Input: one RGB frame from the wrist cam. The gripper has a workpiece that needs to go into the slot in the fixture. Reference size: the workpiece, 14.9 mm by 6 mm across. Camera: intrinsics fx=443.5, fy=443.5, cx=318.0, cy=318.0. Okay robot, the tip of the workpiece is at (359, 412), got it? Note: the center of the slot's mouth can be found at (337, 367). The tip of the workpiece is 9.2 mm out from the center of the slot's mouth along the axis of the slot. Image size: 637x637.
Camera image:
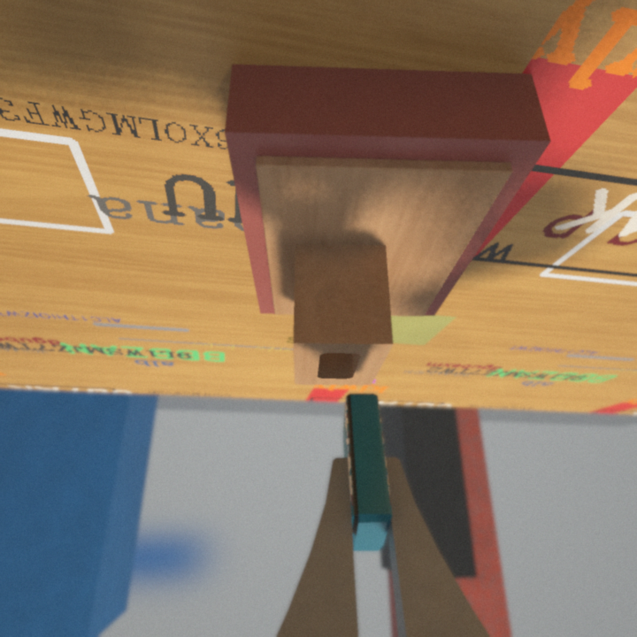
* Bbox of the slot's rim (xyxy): [316, 352, 362, 379]
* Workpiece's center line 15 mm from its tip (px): (365, 489)
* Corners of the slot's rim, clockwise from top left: (320, 352), (362, 353), (352, 379), (316, 378)
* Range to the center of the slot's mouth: 9.0 cm
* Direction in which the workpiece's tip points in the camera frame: [-0.01, -0.72, 0.70]
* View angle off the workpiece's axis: 58°
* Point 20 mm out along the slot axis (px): (339, 471)
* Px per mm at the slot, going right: 5.0
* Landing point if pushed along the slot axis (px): (357, 367)
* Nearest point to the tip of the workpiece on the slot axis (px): (338, 412)
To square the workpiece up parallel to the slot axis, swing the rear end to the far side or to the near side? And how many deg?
20° to the far side
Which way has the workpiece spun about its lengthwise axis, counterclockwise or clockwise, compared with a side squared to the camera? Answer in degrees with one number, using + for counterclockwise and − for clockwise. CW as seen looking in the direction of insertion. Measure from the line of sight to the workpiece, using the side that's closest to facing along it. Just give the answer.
-6
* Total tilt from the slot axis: 20°
